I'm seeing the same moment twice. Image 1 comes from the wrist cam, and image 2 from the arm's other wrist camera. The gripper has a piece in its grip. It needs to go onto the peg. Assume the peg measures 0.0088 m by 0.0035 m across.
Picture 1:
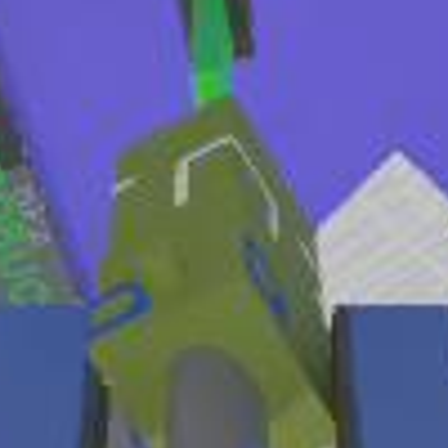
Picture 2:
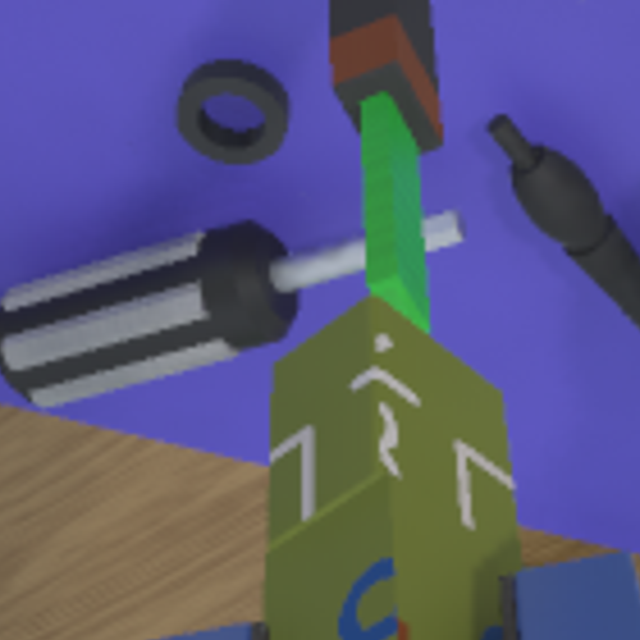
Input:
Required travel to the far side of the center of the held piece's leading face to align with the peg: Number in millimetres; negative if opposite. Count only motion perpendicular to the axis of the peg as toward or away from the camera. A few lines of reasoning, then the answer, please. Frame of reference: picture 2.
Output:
Picture 2: leading end at x=388, y=380, peg at x=399, y=314
Picture 1: leading end at x=217, y=194, peg at x=212, y=110
Let g be the gap along the axis, d the offset away from picture 2's camera, and s the offset to the right in picture 2
s ≈ -1.5 mm
In picture 2 it looks 6.4 mm out along the axis: 0.67 g + 0.74 d = 6.4
In picture 1 it looks 8.8 mm out along the axis: 0.36 g - 0.91 d - 0.18 s = 8.8
Solving: g = 13.9 mm, d = -3.9 mm
=> 3.9
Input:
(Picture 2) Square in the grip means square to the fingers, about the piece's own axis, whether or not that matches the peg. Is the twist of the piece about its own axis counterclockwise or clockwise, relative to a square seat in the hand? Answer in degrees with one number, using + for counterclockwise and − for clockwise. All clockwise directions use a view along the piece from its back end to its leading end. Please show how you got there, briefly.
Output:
Across its leading end, its midline runs from x=336, y=415 to x=441, y=342
Square in the fingers, that would run from x=319, y=394 to x=458, y=365
So it's rolled about 29° counterclockwise
=> 29
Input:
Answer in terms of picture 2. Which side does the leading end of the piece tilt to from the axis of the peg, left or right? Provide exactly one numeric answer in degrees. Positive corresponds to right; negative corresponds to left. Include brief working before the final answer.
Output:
Leading end at x=388, y=380
30 mm back along its center line: x=400, y=626
If it were straight, that would be at x=400, y=626
The difference has a component of 0.0 px right
At about 11.78 px/mm, that's 0.0 / 11.78 = 0.0 mm
Its back end leans asin(0.0 / 30) = 0° that way
=> 0
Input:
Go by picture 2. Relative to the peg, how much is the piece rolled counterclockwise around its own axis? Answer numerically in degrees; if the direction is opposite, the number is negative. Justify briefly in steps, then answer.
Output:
Across its leading end, its midline runs from x=336, y=415 to x=441, y=342
Matched to the peg, that would run from x=323, y=402 to x=454, y=357
So it's rolled about 19° counterclockwise
=> 19
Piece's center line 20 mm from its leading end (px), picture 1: x=217, y=279
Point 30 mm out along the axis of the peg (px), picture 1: x=210, y=224
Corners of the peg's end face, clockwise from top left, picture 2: x=377, y=294, x=393, y=288, x=421, y=334, x=405, y=339
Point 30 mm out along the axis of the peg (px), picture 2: x=411, y=532
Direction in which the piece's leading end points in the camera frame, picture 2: [-0.04, -0.65, 0.76]
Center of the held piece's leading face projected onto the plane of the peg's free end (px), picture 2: x=383, y=287
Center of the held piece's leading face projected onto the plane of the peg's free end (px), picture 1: x=217, y=144
